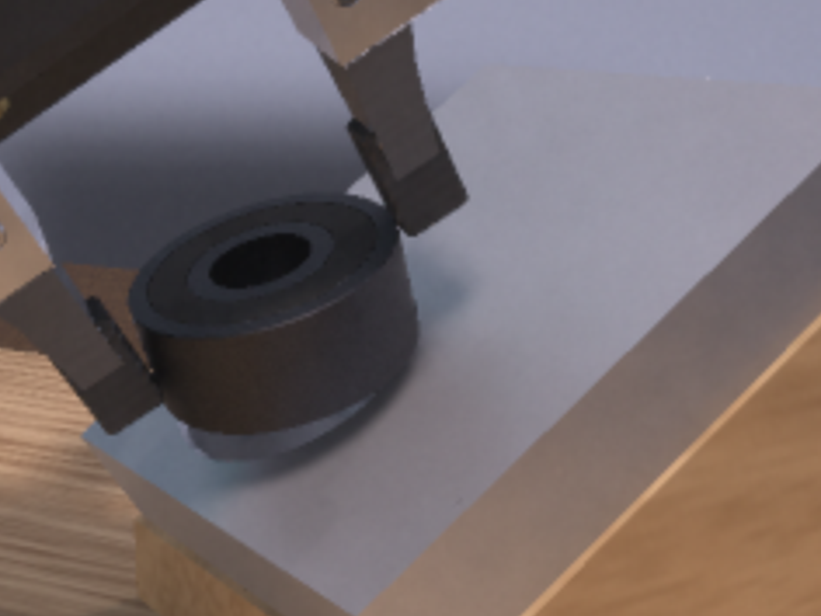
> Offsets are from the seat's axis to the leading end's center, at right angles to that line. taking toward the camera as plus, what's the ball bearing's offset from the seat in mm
+8 mm
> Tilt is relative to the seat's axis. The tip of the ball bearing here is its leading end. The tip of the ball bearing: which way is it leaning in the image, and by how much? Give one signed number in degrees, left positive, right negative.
14°
